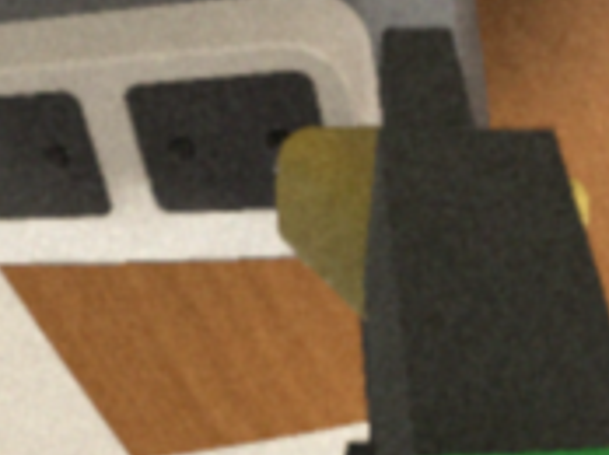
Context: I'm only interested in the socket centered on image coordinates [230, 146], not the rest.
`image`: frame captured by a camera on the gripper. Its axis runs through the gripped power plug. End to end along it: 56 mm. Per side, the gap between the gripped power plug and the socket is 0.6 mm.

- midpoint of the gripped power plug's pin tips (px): [329, 154]
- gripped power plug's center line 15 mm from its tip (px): [362, 176]
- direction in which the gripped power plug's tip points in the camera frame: [-0.29, -0.15, 0.94]
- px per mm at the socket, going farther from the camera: 4.5
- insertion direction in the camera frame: [0.22, -0.43, 0.88]
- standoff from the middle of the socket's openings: 5.6 mm
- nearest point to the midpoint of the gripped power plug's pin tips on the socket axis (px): [223, 162]
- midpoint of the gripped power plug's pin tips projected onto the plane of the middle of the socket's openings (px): [333, 137]

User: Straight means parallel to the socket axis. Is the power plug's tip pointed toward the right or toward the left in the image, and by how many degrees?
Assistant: Toward the left, 22.8°

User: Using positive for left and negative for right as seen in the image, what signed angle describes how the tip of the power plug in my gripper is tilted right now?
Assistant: 22.8°

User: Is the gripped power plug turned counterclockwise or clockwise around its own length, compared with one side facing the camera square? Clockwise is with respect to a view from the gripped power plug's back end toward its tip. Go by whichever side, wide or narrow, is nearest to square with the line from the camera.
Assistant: counterclockwise

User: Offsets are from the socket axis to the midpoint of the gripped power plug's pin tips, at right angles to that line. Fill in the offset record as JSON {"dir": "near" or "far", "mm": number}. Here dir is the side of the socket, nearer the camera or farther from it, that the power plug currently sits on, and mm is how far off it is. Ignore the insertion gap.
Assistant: {"dir": "near", "mm": 9.5}

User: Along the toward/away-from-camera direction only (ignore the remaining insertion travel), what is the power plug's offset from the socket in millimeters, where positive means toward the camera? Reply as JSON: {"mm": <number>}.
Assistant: {"mm": 9.5}

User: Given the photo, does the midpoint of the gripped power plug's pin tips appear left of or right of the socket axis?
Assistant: right

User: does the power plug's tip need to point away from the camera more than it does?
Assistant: no

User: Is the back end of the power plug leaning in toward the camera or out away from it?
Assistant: toward

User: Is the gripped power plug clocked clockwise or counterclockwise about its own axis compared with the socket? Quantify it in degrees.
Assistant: clockwise, 14.5 deg
